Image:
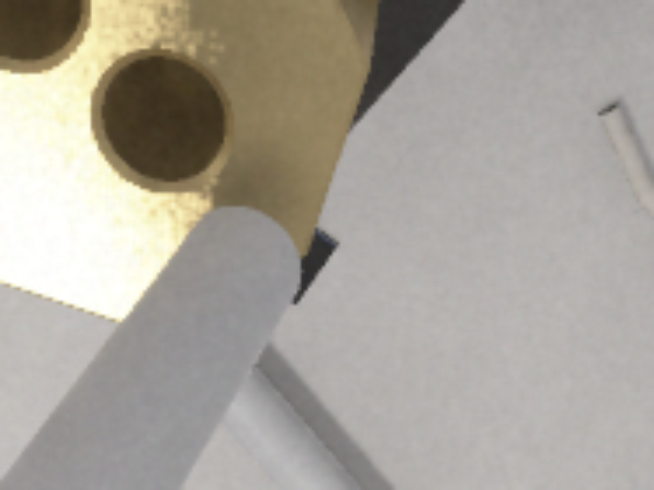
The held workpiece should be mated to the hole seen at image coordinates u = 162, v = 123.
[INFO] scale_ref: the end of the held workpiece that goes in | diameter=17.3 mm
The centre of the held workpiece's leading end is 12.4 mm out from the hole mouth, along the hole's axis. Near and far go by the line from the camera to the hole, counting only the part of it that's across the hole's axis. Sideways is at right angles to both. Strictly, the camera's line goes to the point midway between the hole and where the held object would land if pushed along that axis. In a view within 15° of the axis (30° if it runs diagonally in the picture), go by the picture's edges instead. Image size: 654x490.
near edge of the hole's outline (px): (183, 65)
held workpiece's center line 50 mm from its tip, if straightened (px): (201, 415)

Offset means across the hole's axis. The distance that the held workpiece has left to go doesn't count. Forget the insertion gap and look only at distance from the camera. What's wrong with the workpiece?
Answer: Too far from the camera.

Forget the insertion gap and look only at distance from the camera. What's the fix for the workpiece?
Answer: Move it toward the camera.

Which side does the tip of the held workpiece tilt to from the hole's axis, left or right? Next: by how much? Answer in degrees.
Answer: right, 8°

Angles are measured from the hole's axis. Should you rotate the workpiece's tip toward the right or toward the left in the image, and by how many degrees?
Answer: Toward the left, 8°
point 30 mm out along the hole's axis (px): (127, 190)
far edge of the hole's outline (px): (141, 178)
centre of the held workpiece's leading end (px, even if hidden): (246, 259)
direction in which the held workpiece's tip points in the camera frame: [0.21, -0.63, 0.75]
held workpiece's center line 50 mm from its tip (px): (119, 447)
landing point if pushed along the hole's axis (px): (254, 230)

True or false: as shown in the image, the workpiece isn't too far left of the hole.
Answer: True

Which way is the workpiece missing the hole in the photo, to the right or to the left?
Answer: It's missing it to the right.

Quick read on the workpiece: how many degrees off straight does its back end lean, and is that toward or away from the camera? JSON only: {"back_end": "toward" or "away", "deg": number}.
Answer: {"back_end": "away", "deg": 10}

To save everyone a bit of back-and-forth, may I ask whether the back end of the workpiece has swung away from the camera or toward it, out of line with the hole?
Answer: Away
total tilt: 13°
